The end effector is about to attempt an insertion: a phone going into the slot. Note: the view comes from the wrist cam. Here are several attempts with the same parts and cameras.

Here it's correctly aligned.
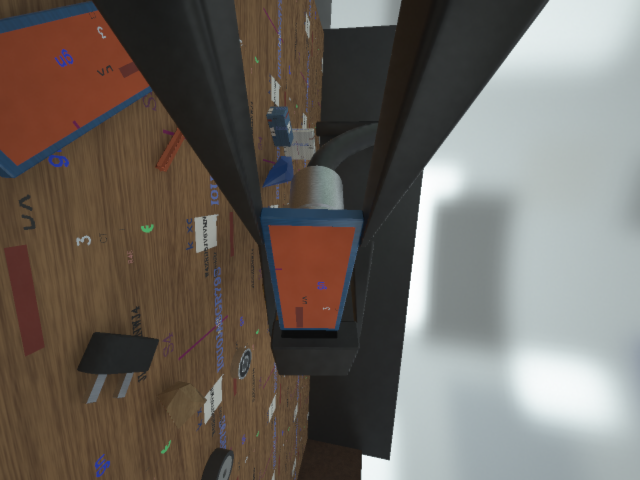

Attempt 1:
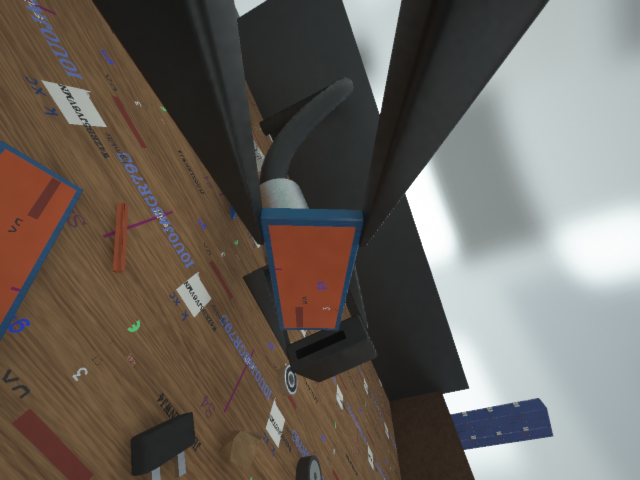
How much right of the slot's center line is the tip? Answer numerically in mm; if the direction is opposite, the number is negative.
0.2
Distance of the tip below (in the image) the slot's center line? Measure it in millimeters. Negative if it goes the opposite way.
-7.6
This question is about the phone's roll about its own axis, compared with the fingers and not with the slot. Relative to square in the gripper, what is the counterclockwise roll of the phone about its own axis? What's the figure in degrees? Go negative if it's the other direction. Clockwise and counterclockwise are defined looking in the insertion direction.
0
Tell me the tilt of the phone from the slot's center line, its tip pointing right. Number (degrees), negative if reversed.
-18
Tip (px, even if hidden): (309,326)
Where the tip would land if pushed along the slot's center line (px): (320,336)

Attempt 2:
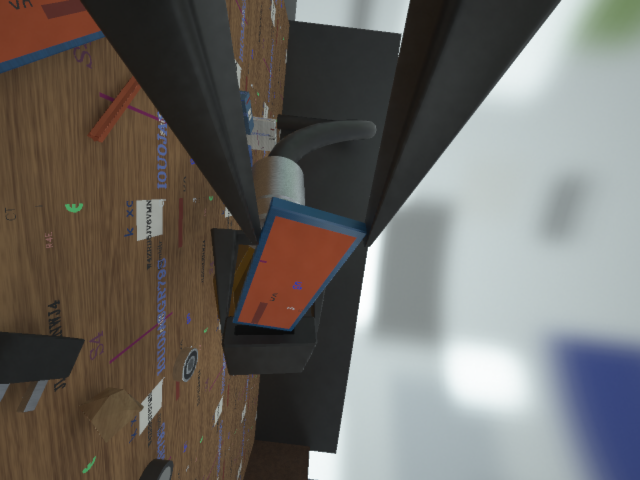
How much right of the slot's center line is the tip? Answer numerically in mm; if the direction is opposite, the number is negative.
-2.1
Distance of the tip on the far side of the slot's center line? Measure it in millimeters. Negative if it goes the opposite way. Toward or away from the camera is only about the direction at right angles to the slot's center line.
1.6
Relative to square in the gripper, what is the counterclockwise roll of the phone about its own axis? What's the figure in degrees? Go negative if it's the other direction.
0
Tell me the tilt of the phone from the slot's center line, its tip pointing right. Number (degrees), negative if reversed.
-10
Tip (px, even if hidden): (263,323)
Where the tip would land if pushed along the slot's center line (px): (262,328)

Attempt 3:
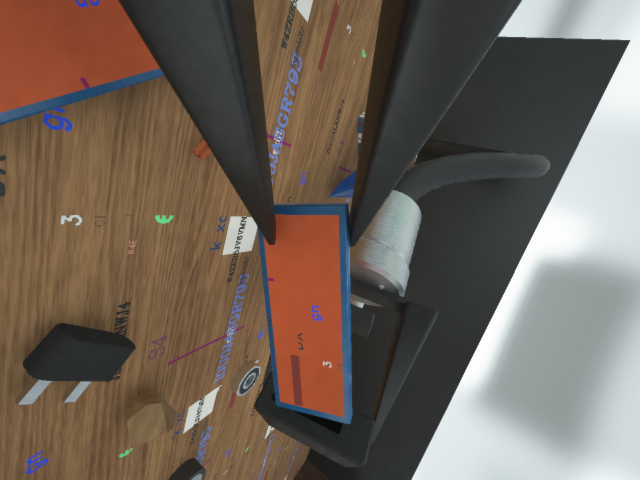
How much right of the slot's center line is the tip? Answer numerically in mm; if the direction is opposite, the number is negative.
4.3
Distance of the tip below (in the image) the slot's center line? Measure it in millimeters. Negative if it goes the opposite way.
2.0
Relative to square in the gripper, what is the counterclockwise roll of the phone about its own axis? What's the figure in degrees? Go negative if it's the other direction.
-19
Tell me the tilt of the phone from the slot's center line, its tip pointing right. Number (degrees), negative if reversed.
4
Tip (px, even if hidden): (313,410)
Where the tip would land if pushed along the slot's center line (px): (312,413)

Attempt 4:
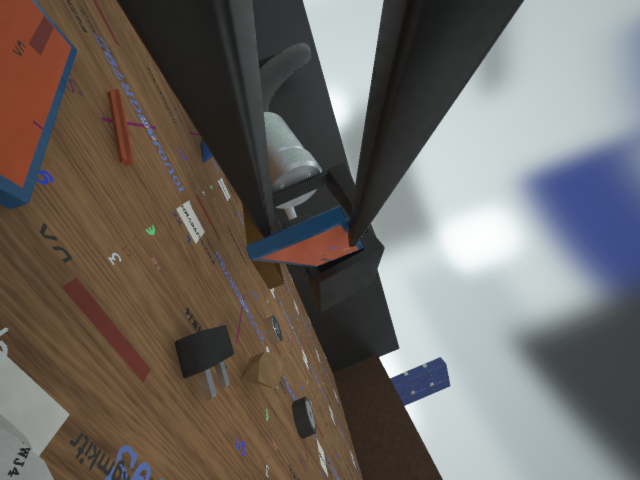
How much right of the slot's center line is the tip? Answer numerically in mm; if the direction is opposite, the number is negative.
-3.9
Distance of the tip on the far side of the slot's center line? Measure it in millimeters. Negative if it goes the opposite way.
-2.2
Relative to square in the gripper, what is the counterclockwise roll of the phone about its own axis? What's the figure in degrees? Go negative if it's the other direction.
22
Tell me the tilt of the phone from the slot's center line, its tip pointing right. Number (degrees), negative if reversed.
8
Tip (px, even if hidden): (337,254)
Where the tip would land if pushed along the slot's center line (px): (336,259)

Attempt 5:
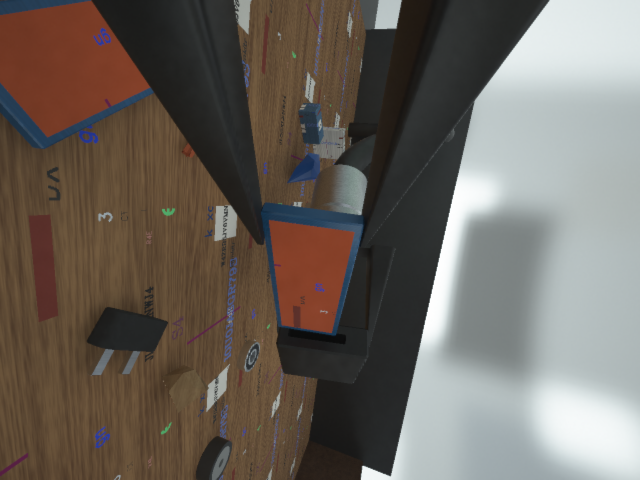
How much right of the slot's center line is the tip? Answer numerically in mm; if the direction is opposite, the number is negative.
-8.7
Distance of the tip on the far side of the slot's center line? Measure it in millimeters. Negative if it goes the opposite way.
2.9
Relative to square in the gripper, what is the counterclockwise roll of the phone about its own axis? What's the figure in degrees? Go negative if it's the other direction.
-8
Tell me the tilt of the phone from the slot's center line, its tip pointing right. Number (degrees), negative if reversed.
-1
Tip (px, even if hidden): (307,327)
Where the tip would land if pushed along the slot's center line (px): (307,331)

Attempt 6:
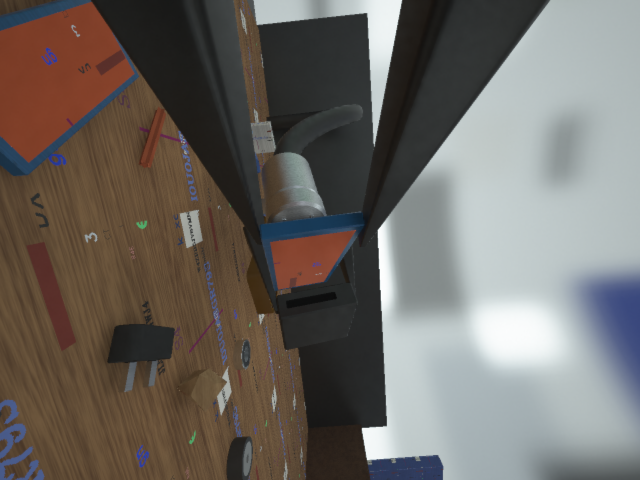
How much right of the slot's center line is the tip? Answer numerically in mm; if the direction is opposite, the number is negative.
-10.9
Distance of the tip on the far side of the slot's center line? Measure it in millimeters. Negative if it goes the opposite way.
4.6
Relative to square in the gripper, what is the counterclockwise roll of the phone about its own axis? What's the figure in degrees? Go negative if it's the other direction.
12
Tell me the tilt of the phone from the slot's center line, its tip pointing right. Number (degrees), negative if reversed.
-4
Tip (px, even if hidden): (300,282)
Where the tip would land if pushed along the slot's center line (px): (300,295)

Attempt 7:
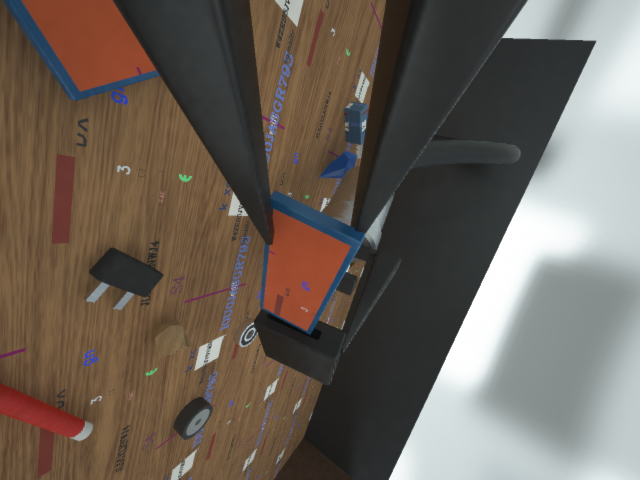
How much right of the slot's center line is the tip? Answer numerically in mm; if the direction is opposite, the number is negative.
-5.7
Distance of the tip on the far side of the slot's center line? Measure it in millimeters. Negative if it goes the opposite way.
4.1
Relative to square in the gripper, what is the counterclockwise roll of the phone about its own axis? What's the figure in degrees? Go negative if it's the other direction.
-24
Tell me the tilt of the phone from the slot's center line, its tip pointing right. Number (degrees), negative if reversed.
-9
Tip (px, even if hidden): (286,317)
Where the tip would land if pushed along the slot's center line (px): (286,321)
